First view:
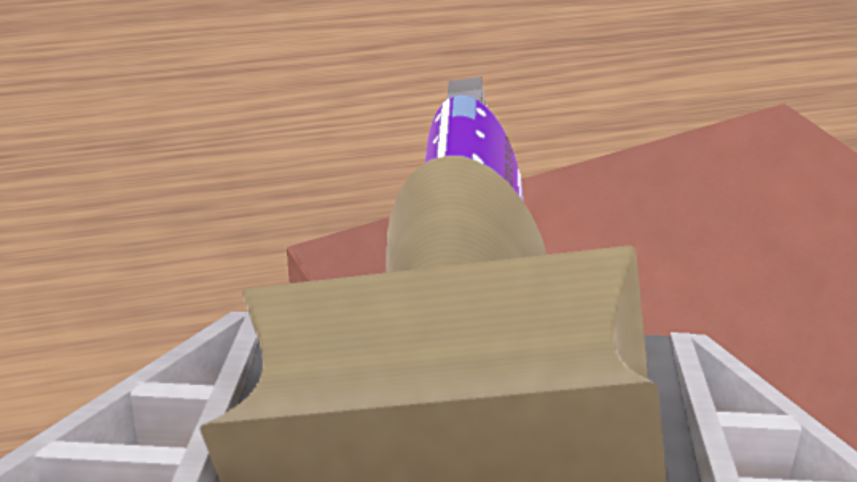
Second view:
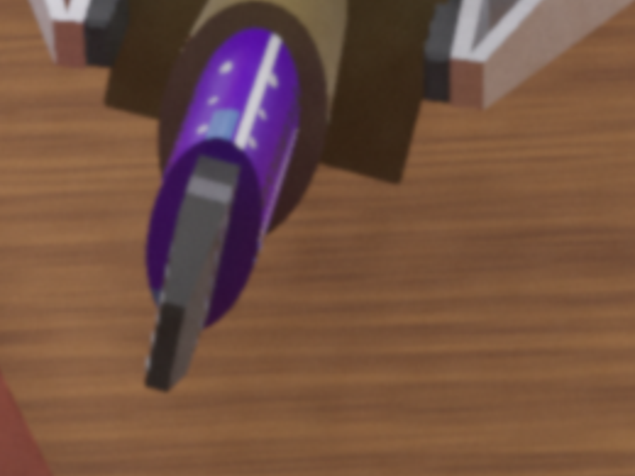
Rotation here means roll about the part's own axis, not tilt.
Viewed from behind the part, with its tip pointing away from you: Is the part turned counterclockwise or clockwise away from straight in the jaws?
counterclockwise

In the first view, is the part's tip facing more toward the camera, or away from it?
away
